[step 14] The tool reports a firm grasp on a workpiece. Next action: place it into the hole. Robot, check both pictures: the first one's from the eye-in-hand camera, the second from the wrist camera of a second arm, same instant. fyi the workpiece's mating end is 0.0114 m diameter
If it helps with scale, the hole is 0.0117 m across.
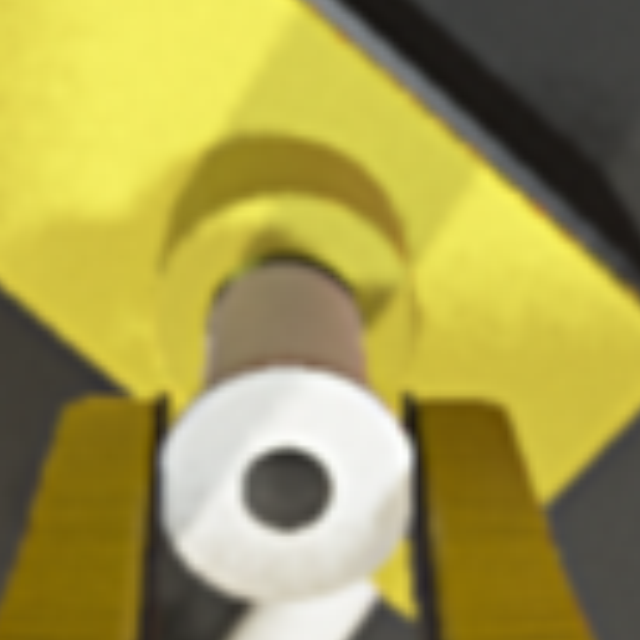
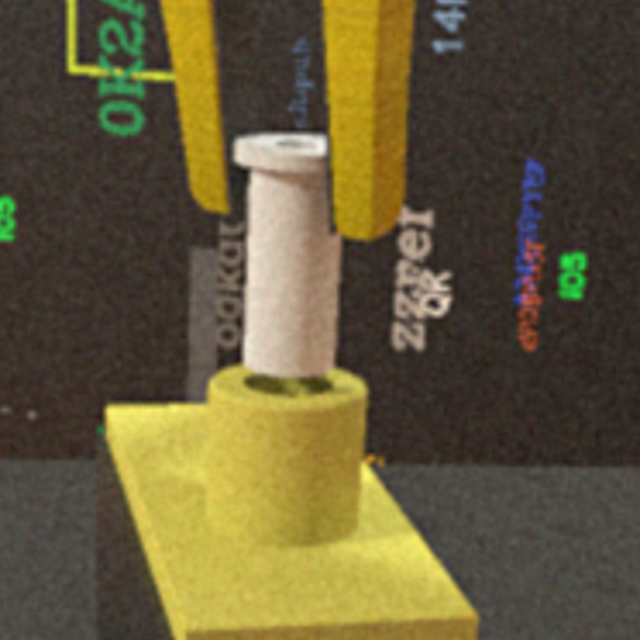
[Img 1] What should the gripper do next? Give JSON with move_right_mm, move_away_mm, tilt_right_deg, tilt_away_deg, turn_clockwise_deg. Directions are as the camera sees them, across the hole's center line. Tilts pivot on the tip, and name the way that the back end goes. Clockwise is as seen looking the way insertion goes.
{"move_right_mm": 0.0, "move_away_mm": 0.0, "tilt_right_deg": 0, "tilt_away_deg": 0, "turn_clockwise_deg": 0}
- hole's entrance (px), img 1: [284, 326]
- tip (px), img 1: [284, 338]
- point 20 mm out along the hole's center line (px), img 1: [286, 426]
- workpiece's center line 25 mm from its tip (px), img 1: [286, 472]
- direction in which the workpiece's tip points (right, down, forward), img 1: [0.00, -0.26, 0.97]
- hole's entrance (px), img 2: [288, 383]
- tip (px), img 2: [289, 364]
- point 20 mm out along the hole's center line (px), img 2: [295, 227]
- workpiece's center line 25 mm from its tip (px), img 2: [297, 166]
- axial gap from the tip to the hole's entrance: 0.0026 m
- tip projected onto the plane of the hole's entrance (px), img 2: [288, 383]
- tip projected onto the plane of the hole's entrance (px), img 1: [284, 326]
